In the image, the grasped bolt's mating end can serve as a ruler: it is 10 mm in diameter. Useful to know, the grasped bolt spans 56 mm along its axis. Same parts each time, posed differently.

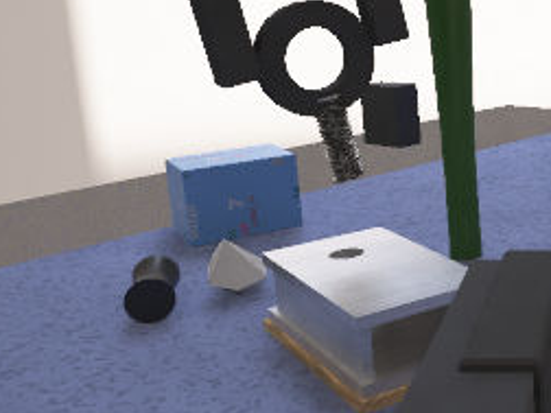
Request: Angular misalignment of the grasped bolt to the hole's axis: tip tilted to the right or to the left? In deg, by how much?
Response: right, 9.6 deg
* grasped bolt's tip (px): (349, 178)
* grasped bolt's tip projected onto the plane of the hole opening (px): (356, 256)

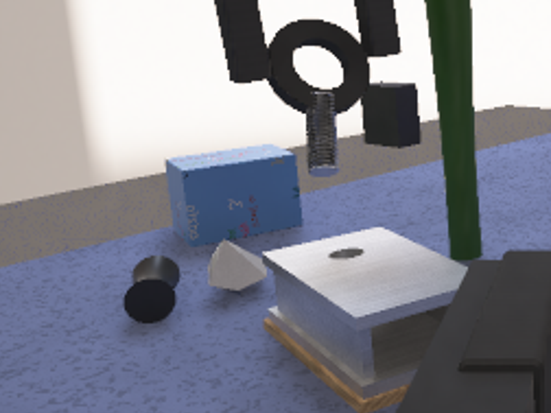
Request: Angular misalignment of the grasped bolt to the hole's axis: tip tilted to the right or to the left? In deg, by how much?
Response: left, 2.4 deg
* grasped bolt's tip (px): (323, 172)
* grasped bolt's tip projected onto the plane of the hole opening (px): (330, 244)

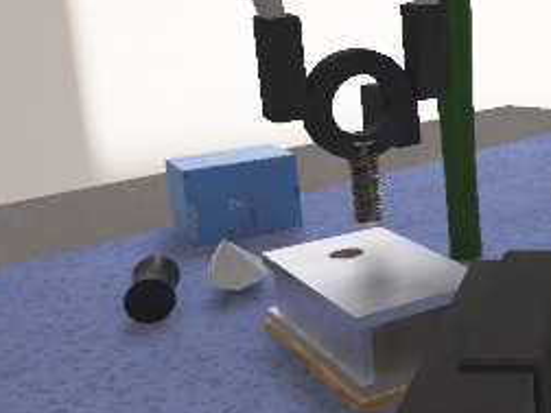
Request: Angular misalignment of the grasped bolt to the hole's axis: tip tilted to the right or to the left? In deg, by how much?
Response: left, 0.5 deg
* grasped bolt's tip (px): (367, 220)
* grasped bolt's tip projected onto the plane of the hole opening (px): (370, 247)

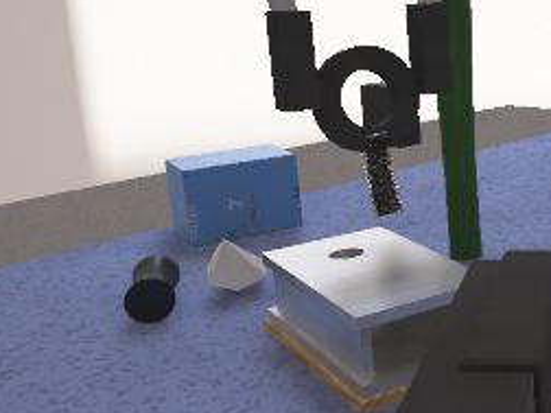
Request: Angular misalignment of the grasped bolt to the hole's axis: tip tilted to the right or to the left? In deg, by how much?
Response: right, 5.3 deg
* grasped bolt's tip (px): (388, 214)
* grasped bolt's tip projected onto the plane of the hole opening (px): (390, 242)
